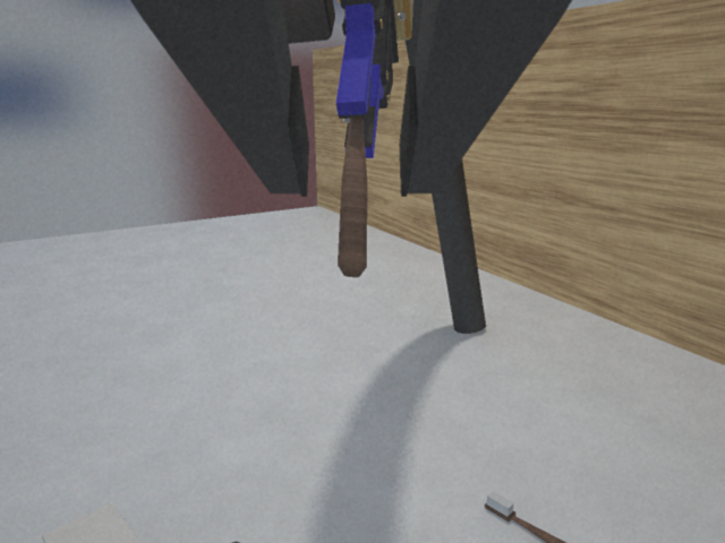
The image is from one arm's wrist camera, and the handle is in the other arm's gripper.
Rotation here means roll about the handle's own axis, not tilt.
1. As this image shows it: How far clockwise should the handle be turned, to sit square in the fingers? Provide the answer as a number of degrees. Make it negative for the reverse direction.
-17

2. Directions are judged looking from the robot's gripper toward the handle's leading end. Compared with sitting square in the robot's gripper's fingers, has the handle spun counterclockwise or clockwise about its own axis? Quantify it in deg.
counterclockwise, 17°

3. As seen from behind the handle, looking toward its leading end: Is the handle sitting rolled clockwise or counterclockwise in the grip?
counterclockwise

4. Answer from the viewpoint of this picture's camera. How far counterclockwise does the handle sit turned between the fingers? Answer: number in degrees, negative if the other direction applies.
-17
